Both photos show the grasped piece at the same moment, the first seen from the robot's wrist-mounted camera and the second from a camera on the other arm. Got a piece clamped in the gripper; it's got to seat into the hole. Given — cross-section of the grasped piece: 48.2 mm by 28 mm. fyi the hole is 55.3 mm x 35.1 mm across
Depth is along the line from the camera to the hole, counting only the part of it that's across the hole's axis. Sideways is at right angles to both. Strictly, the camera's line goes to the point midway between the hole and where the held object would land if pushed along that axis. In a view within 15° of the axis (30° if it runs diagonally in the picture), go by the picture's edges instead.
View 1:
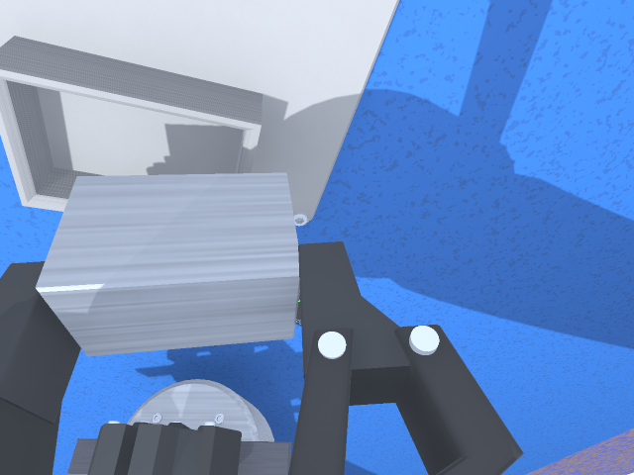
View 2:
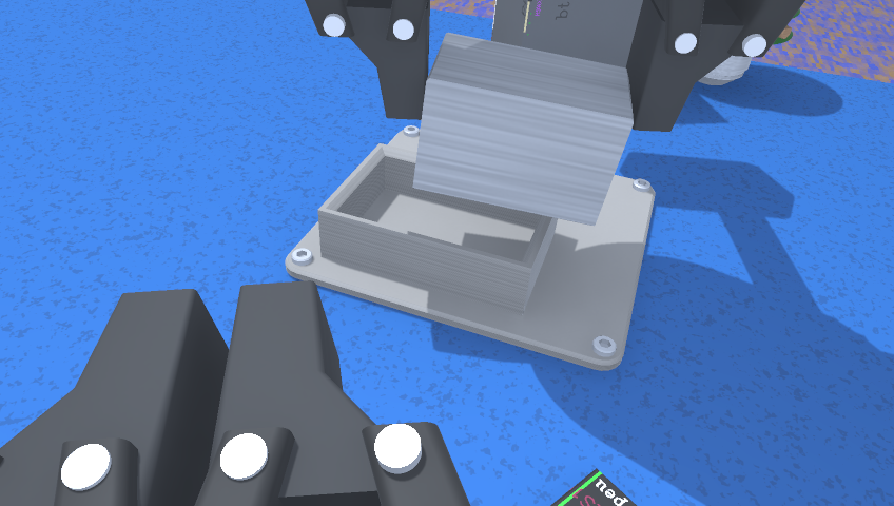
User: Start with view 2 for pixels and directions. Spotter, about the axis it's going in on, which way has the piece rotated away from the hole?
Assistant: Counterclockwise

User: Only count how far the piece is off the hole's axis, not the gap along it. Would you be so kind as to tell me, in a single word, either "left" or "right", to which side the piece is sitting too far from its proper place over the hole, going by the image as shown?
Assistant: right

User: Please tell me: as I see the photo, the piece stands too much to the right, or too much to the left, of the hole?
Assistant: Too much to the right

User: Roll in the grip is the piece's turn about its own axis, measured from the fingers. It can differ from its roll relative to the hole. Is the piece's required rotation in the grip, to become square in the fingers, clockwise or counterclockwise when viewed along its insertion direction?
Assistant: Counterclockwise

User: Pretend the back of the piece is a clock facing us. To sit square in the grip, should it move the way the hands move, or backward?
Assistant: It should move backward, 8.2°.

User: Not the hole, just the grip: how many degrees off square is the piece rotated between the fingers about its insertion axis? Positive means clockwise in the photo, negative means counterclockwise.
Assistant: 8.2°

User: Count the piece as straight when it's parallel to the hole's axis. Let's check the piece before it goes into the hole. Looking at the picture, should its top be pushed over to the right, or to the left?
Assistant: Left

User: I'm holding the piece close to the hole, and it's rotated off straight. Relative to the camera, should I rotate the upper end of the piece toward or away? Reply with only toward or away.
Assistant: away

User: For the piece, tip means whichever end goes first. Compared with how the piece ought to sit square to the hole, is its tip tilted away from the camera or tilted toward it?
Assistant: Away from the camera

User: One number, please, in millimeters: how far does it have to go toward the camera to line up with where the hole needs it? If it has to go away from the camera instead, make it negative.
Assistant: -5.8 mm
